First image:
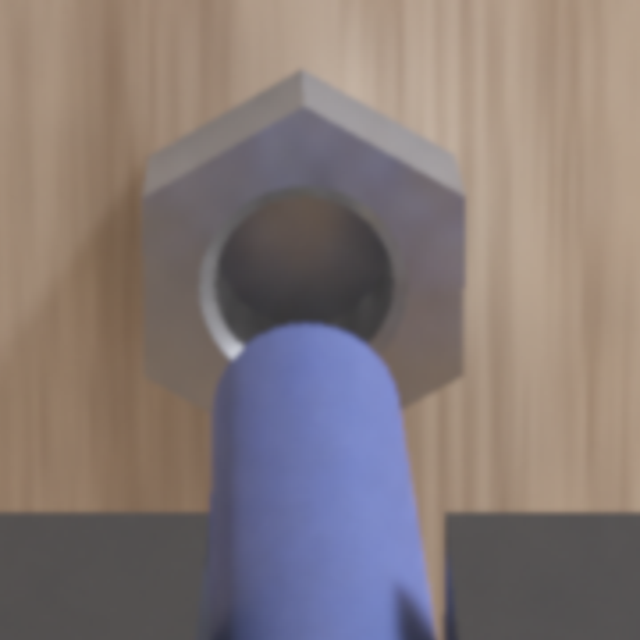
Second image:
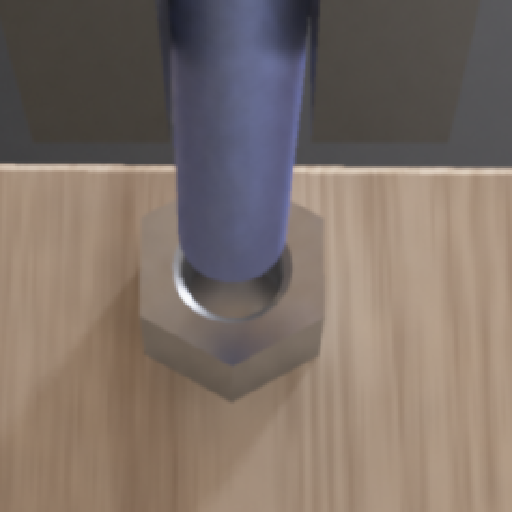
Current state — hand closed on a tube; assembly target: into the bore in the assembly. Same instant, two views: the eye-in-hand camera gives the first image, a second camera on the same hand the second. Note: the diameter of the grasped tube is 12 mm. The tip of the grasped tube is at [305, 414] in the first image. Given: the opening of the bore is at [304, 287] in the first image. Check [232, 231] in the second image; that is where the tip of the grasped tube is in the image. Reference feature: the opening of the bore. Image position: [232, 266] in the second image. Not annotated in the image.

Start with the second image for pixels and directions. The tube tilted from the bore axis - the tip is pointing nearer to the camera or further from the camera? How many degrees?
further, 1°
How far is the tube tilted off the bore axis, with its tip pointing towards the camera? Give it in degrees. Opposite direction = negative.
-1
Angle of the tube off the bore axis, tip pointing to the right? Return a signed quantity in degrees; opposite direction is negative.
-1
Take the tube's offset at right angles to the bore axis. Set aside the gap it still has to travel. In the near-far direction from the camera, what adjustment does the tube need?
Move it farther from the camera.
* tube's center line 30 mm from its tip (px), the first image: [317, 577]
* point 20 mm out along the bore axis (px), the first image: [308, 367]
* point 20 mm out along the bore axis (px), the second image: [233, 194]
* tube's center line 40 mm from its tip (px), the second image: [238, 48]
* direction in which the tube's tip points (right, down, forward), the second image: [-0.03, 0.23, 0.97]
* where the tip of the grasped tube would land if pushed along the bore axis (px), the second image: [231, 294]
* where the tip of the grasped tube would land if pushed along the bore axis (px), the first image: [302, 338]
